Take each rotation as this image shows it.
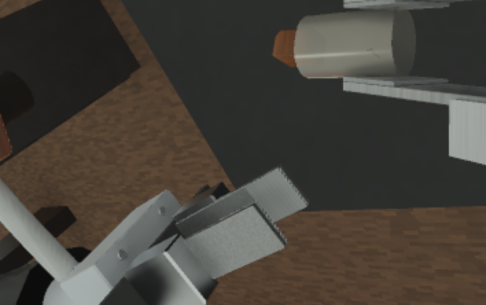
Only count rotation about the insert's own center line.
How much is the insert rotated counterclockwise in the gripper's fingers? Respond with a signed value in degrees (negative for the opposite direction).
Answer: -22
